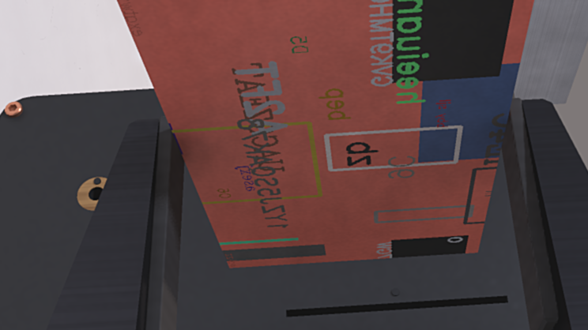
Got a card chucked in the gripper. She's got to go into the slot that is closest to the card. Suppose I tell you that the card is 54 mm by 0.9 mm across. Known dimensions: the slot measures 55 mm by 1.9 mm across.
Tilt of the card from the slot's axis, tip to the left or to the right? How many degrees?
Right, 1°
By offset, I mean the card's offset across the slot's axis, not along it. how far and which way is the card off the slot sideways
10 mm left
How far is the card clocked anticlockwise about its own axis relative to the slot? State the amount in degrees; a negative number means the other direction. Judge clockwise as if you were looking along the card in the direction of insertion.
-1
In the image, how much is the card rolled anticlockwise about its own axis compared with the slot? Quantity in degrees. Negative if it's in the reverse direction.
-1
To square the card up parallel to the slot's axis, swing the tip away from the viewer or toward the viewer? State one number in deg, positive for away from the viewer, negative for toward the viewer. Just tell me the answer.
0
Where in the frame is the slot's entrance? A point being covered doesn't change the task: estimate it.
[397, 306]
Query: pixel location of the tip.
[353, 258]
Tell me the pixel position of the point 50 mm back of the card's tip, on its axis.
[341, 133]
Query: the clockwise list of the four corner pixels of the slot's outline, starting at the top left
[287, 309], [505, 295], [506, 302], [288, 317]
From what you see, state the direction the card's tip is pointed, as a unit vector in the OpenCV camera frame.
[0.04, 0.45, 0.89]
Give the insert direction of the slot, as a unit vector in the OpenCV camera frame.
[0.02, 0.46, 0.89]
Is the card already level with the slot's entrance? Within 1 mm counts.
No
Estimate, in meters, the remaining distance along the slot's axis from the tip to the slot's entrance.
0.028 m
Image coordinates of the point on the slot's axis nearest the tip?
[399, 257]
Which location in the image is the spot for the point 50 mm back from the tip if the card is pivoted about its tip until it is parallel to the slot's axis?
[345, 130]
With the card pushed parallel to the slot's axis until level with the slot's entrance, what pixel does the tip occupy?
[356, 307]
